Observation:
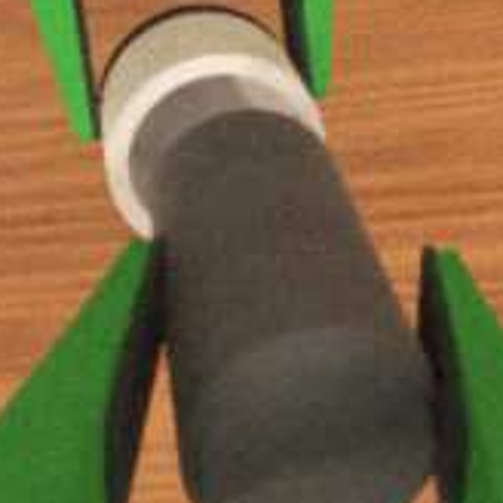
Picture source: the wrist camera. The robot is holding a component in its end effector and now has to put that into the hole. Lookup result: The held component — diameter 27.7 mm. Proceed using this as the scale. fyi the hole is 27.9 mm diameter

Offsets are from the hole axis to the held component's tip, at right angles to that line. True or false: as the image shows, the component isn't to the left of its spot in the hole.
True
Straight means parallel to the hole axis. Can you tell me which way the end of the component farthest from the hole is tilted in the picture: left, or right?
Left
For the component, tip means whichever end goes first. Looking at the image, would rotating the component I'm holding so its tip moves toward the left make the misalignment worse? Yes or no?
No
